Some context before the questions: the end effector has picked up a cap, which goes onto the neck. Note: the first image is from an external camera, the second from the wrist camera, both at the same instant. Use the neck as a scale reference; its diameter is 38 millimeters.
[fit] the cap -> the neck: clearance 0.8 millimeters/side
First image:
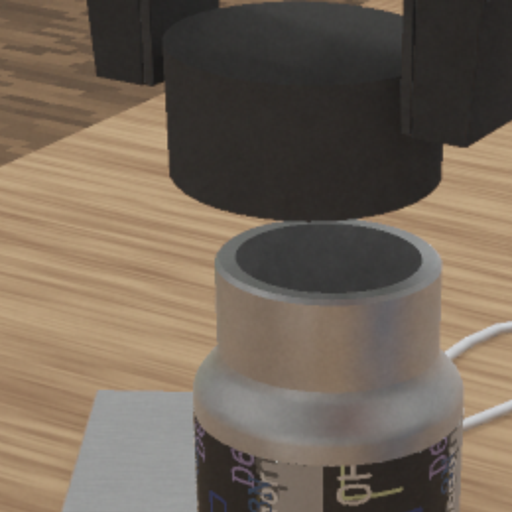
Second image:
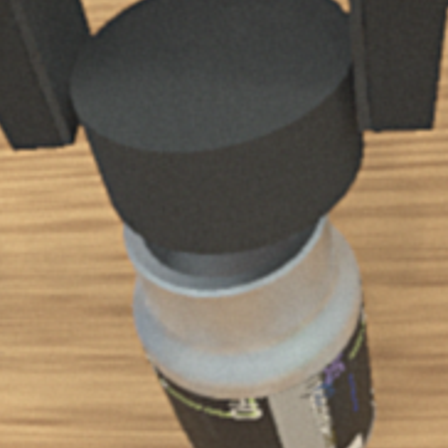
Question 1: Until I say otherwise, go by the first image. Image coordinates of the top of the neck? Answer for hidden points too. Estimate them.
(329, 256)
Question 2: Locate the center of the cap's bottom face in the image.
(306, 171)
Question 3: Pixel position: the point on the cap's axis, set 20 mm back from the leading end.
(305, 50)
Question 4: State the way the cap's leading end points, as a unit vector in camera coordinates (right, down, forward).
[-0.05, 0.84, 0.54]
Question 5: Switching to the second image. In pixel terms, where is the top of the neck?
(222, 209)
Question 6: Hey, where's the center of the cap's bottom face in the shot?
(233, 153)
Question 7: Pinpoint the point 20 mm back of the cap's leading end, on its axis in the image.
(212, 58)
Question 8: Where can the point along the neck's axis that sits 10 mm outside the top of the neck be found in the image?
(212, 170)
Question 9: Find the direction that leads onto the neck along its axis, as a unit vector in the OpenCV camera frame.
[0.02, 0.66, 0.75]
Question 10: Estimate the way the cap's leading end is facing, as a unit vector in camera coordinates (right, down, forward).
[0.03, 0.67, 0.74]
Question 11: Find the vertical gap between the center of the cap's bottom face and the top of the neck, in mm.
13.8 mm
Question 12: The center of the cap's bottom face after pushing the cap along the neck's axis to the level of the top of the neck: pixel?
(246, 209)
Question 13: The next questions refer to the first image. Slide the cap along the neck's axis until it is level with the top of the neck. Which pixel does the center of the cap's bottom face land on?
(307, 251)
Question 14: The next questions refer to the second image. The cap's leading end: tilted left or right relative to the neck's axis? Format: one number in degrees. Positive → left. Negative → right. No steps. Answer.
0
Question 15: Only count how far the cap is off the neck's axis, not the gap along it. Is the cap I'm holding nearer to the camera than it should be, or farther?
It's nearer than it should be.
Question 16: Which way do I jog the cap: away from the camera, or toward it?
away
